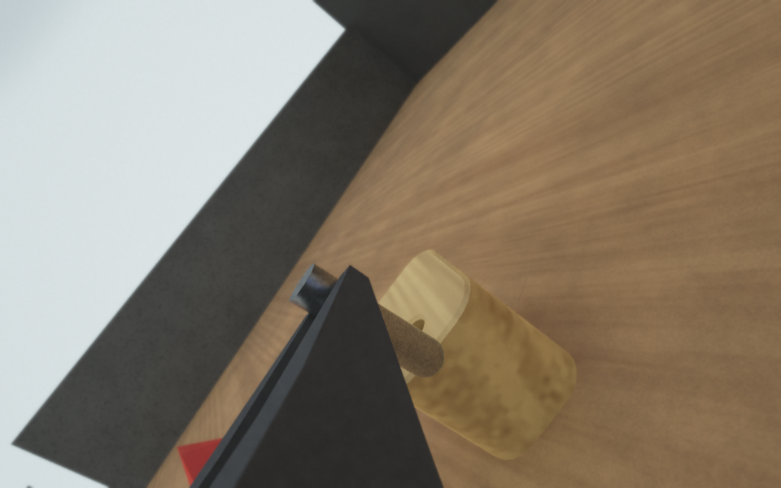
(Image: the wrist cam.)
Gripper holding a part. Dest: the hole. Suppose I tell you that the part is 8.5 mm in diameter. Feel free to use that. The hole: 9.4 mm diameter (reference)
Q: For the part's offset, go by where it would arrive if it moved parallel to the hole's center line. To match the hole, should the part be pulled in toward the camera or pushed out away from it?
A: Pushed out

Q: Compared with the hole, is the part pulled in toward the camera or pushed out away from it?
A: Pulled in

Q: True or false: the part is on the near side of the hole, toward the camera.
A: True

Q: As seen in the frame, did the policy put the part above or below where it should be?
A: Below

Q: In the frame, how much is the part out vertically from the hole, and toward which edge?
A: 2.5 mm, toward the bottom edge

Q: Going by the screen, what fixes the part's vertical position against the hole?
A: Bring it higher

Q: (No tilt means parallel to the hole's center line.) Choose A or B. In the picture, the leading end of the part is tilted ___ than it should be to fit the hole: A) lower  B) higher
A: B

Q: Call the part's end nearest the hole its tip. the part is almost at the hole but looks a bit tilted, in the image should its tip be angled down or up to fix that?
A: its tip should be angled down.
